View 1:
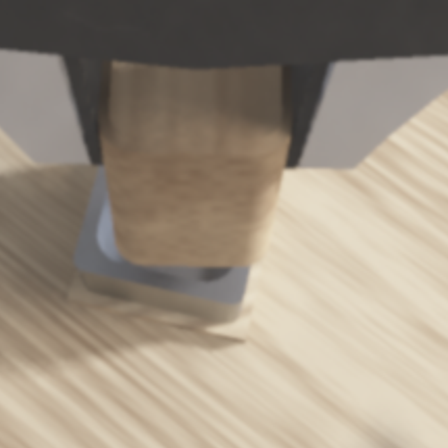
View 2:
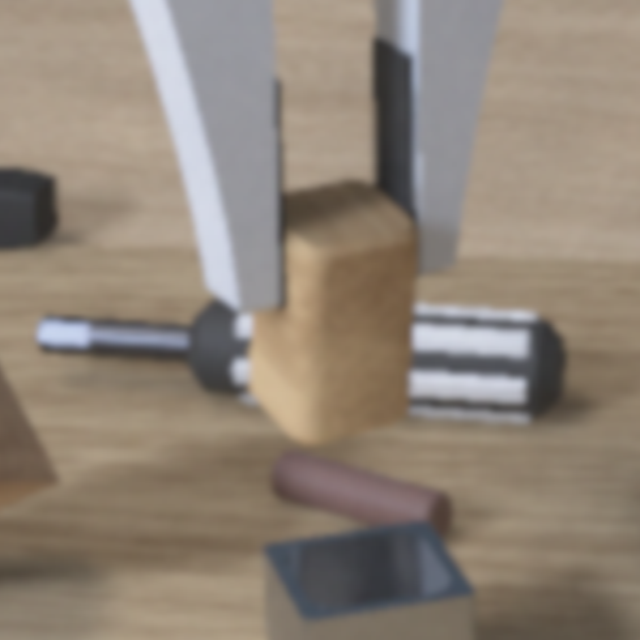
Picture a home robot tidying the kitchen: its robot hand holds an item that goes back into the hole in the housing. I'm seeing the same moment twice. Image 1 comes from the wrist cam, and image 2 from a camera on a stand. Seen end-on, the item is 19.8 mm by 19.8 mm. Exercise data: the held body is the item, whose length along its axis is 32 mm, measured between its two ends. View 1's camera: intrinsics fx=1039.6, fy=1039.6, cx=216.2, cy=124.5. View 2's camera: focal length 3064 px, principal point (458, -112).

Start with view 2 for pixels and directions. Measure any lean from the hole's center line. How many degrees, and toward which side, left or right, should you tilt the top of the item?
4 degrees, left
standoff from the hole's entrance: 2.45 cm
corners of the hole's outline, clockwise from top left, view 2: (278, 548), (416, 527), (458, 589), (315, 612)
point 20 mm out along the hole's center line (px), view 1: (175, 163)
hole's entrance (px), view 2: (367, 568)
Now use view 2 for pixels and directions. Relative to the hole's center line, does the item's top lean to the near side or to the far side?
near side
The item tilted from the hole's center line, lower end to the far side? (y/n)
yes
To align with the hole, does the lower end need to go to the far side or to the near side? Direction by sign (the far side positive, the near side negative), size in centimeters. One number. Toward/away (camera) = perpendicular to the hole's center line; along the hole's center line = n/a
-0.45
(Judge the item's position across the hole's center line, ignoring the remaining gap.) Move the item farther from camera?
No
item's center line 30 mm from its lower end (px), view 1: (196, 76)
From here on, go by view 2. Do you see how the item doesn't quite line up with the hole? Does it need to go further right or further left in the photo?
It needs to go further right.
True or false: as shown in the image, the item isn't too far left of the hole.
False
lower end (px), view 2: (328, 405)
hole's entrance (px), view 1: (176, 204)
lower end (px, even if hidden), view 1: (193, 198)
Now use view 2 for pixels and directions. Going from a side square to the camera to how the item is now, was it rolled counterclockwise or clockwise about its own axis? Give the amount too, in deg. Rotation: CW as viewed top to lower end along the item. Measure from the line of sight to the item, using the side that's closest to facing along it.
counterclockwise, 28 degrees
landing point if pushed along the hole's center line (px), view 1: (192, 244)
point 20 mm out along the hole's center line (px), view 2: (364, 445)
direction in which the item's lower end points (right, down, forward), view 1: [-0.03, 0.49, 0.87]
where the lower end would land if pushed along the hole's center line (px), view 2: (333, 556)
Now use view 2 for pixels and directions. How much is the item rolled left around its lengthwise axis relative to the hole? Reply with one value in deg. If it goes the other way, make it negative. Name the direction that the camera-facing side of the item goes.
-12
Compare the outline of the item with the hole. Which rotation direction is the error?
Counterclockwise
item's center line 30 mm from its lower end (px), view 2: (336, 227)
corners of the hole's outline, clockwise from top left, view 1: (126, 125), (260, 155), (230, 288), (89, 256)
